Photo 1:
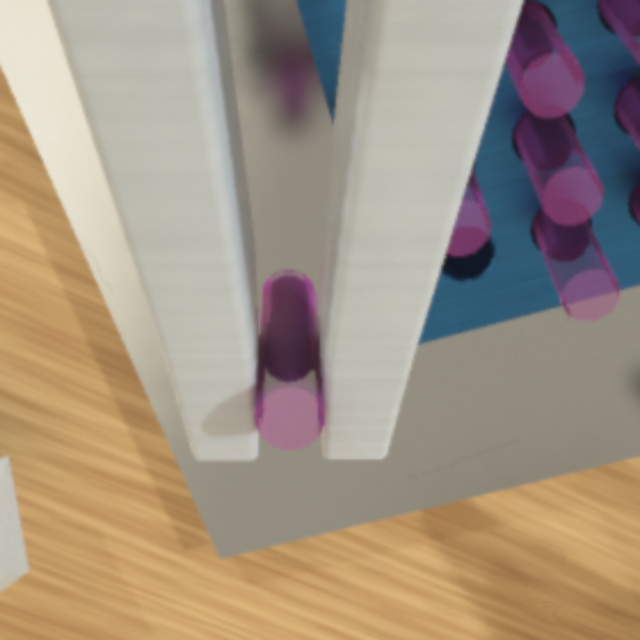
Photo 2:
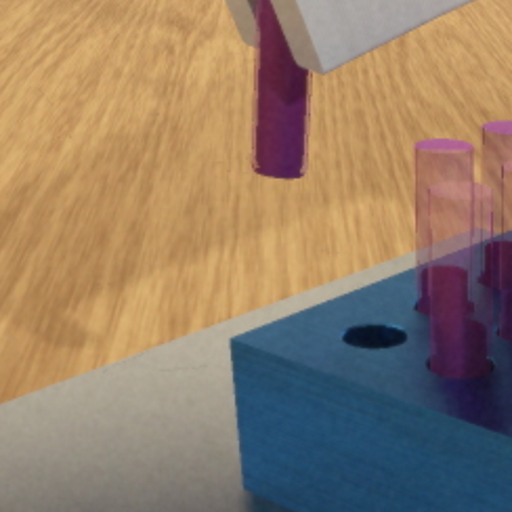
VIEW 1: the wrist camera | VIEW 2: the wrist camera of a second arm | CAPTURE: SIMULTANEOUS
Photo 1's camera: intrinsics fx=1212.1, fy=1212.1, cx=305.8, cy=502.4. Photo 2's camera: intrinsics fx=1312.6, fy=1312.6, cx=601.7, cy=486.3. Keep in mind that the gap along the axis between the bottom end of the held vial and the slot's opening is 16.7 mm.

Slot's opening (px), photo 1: x=465, y=254
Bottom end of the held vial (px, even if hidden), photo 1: x=288, y=294
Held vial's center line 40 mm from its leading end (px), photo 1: x=289, y=403
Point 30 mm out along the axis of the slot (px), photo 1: x=488, y=341
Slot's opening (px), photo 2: x=375, y=335
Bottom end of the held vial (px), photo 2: x=278, y=172
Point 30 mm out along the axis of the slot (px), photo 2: x=367, y=127
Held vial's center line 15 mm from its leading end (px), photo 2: x=283, y=72
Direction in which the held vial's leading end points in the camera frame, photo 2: [-0.15, 0.90, 0.42]
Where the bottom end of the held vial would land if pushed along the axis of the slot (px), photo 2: x=285, y=275
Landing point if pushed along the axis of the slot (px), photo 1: x=289, y=248

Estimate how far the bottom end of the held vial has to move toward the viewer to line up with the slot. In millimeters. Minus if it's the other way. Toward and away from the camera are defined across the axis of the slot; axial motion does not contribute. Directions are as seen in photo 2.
26
